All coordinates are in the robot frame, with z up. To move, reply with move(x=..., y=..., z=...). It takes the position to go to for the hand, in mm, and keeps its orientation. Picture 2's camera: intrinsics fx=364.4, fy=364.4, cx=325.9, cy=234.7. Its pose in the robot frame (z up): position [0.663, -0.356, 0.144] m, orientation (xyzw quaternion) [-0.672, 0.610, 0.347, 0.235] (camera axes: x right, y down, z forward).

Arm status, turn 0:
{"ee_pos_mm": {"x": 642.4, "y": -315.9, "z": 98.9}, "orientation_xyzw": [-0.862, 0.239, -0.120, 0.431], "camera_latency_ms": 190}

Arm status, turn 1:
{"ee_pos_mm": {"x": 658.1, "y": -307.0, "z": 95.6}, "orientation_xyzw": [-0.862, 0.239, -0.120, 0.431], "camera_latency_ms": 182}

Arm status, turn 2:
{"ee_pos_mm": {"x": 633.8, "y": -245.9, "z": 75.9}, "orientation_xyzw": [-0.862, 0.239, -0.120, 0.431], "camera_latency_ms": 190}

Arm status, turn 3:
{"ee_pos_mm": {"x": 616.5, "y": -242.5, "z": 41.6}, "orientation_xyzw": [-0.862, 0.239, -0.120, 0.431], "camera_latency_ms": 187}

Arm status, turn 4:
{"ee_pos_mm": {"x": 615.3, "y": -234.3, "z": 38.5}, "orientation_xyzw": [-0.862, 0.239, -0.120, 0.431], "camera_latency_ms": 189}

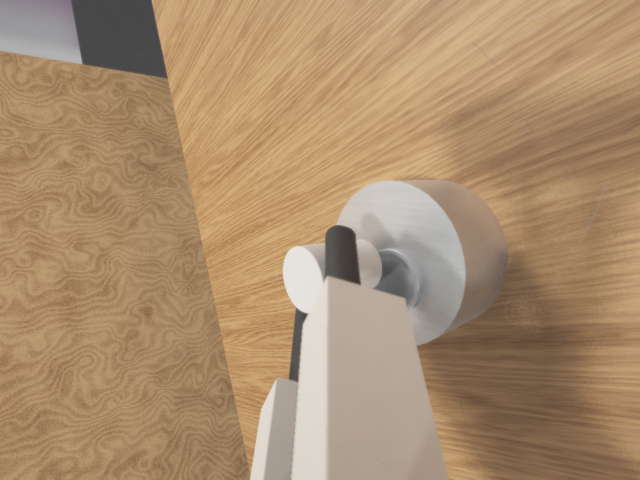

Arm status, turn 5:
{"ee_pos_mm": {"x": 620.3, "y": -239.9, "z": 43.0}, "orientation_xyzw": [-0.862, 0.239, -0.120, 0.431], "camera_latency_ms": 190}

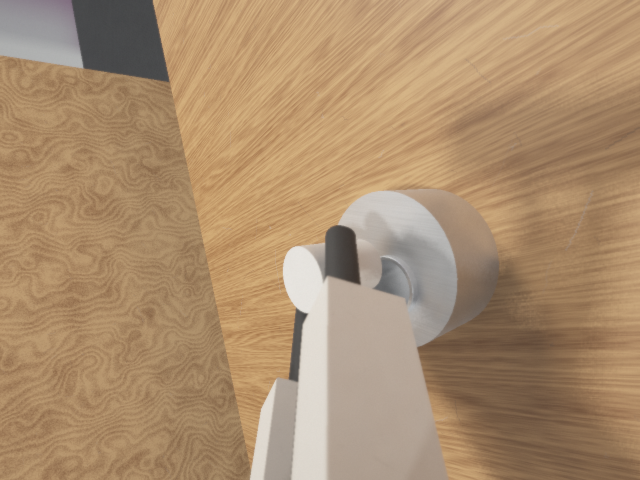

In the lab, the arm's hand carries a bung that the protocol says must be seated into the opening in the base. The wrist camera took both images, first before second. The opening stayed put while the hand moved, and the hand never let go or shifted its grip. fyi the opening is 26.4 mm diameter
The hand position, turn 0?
{"x": 642.4, "y": -315.9, "z": 98.9}
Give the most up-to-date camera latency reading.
190 ms
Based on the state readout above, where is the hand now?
{"x": 620.3, "y": -239.9, "z": 43.0}
